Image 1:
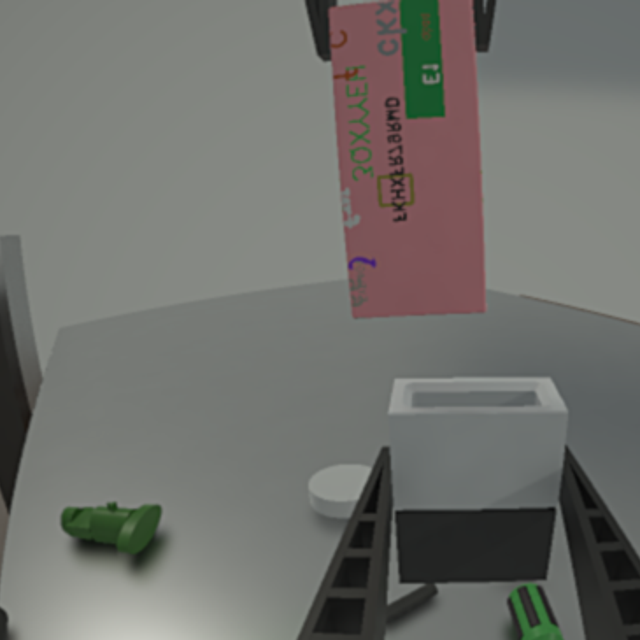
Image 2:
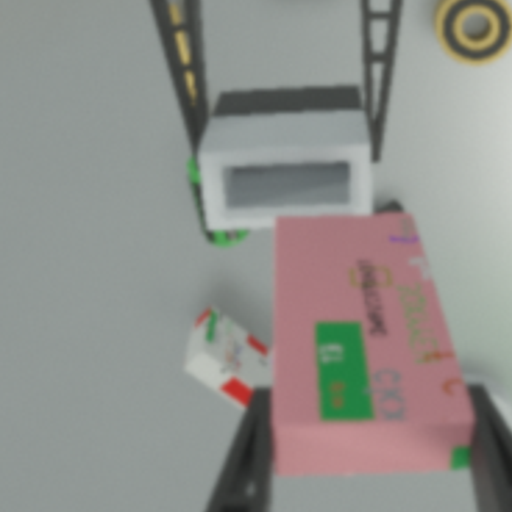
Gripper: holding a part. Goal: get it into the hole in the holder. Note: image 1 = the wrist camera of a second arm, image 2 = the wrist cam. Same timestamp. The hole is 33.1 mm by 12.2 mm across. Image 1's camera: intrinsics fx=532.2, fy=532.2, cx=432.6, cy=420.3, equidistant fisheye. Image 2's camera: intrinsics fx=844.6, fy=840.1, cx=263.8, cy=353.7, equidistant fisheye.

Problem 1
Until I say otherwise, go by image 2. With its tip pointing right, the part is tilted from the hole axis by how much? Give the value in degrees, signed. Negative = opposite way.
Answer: -2

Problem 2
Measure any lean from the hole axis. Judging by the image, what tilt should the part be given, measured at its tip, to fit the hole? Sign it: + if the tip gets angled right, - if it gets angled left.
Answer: 2°

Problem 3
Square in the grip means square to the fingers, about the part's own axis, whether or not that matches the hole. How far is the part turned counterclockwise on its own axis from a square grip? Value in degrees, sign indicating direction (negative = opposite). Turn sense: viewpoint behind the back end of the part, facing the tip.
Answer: 0

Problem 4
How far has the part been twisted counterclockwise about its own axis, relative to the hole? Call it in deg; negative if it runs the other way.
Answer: -2

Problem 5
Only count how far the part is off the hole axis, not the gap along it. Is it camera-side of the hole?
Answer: No.
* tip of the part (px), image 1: [419, 310]
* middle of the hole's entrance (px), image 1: [476, 393]
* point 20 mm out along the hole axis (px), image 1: [477, 317]
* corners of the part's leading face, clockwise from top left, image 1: [361, 308], [482, 303], [484, 313], [354, 318]
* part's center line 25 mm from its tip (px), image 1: [413, 209]
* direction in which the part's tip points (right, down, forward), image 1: [0.05, 0.90, 0.43]
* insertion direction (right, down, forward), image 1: [0.01, 0.90, 0.44]
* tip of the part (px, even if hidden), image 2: [344, 235]
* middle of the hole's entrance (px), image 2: [286, 188]
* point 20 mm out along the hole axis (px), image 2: [283, 221]
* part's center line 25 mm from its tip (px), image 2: [352, 288]
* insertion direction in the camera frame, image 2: [0.05, -0.57, 0.82]
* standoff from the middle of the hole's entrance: 20.9 mm
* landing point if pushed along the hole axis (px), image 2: [341, 199]
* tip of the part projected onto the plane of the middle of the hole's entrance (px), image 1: [421, 388]

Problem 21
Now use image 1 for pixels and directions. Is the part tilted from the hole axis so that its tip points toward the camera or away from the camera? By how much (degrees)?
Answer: 0°

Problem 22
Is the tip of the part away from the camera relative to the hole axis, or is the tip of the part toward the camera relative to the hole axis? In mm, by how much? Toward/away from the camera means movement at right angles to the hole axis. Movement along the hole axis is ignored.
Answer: 3.4 mm away

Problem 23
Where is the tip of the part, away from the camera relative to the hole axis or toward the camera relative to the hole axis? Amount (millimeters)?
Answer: 3.4 mm away
